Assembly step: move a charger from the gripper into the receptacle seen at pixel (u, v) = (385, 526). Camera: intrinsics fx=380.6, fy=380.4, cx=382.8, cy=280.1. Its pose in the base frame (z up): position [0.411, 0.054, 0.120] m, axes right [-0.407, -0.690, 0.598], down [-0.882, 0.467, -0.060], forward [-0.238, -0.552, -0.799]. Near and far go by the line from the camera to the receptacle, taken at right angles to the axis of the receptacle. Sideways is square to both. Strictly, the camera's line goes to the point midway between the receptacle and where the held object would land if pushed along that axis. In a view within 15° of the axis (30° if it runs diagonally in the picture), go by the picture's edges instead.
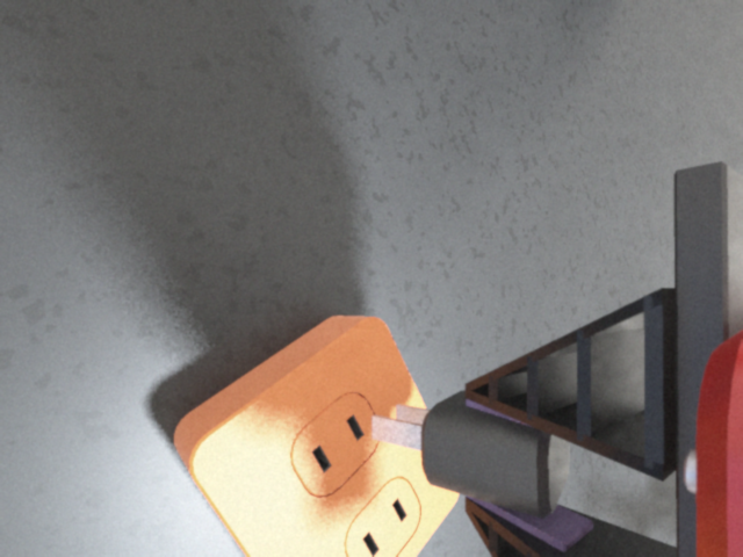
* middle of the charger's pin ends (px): (385, 420)
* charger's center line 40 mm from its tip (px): (525, 449)
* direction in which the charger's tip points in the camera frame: [-0.83, 0.03, 0.56]
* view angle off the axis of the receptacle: 46°
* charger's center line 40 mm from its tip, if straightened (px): (499, 464)
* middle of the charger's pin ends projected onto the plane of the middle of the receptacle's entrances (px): (374, 416)
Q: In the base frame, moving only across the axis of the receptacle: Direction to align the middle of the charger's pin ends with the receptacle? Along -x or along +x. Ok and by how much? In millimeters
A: -x, 31.3 mm
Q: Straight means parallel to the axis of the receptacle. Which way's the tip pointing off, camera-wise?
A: Toward the camera.
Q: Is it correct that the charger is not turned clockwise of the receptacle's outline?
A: No
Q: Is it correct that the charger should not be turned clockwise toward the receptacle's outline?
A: Yes
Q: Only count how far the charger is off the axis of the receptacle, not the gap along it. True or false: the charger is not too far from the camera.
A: True
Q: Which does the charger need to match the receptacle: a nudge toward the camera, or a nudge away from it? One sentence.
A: It needs a nudge away from the camera.
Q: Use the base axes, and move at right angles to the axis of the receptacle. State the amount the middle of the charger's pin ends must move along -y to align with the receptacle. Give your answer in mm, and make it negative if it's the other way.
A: -13.5
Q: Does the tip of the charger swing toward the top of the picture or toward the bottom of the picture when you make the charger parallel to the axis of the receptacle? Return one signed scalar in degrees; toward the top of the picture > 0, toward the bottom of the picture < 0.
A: 10
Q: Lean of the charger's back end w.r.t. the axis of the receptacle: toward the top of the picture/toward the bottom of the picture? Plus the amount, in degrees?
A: up, 10°
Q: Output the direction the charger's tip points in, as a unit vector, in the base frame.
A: [0.17, 0.27, -0.95]
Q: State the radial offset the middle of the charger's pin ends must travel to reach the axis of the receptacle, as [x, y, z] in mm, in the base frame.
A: [-31.3, 13.5, 0.0]
